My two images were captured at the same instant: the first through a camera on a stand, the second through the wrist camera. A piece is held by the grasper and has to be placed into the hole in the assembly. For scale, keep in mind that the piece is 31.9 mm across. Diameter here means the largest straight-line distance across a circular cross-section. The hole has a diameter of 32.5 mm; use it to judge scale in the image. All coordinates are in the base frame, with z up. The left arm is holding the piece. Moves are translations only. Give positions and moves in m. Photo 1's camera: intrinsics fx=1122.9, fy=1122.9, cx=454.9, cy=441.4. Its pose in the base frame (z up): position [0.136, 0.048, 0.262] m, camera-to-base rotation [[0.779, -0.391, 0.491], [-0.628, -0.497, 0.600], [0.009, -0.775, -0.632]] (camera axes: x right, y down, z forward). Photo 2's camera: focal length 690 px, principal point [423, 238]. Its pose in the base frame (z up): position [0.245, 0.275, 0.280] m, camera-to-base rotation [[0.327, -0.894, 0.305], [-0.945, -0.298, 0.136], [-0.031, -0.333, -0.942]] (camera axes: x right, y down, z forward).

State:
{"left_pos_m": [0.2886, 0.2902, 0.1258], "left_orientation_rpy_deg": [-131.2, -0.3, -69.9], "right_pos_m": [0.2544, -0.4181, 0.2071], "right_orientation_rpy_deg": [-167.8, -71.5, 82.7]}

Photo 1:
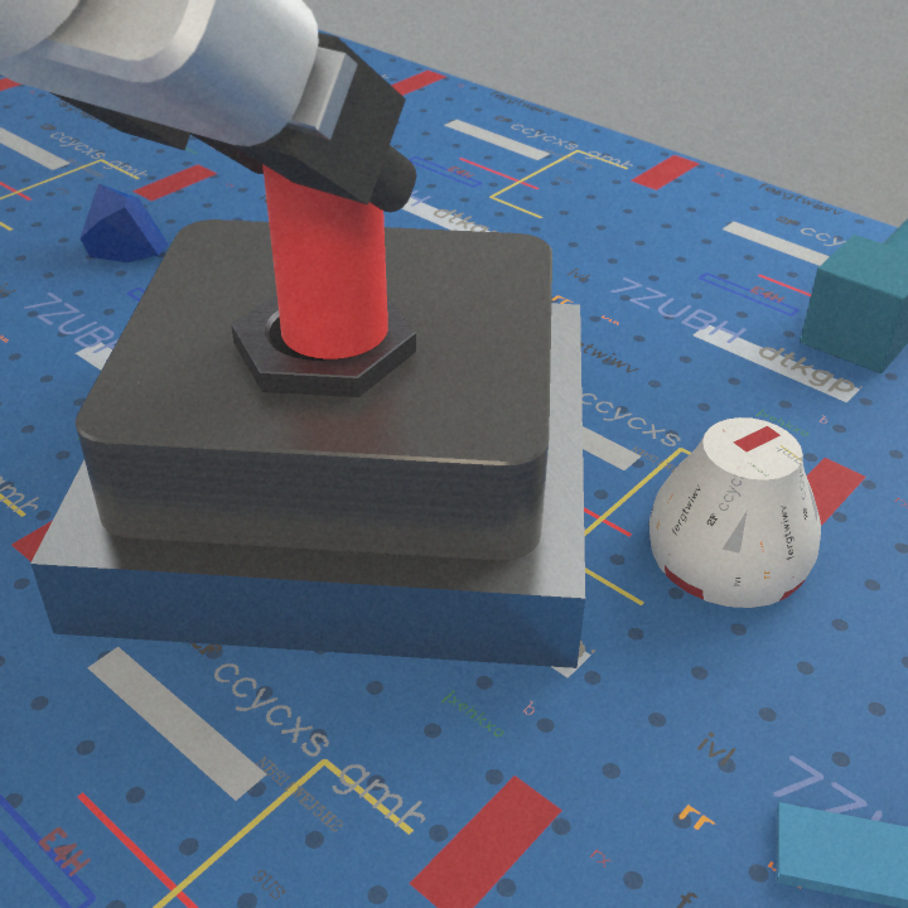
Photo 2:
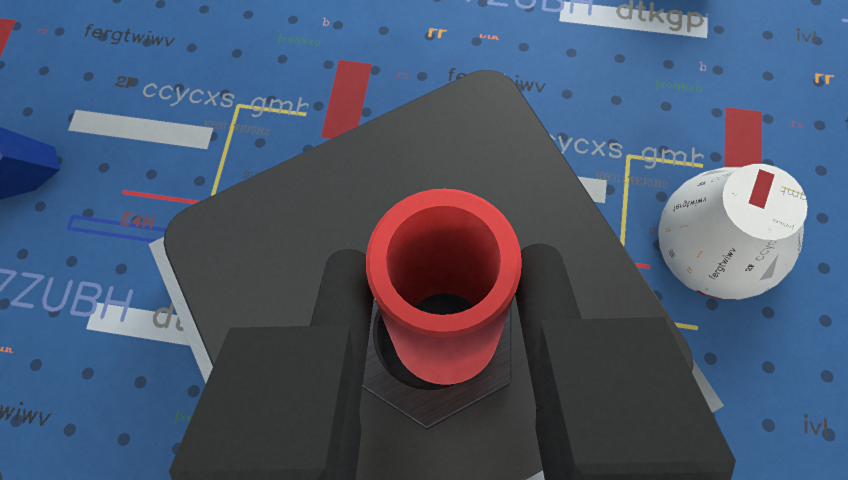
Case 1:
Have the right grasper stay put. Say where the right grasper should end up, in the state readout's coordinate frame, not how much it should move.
[0.2544, -0.4181, 0.2071]

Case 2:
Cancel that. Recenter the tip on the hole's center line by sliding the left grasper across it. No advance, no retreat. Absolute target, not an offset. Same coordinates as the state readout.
[0.2872, 0.2945, 0.1258]
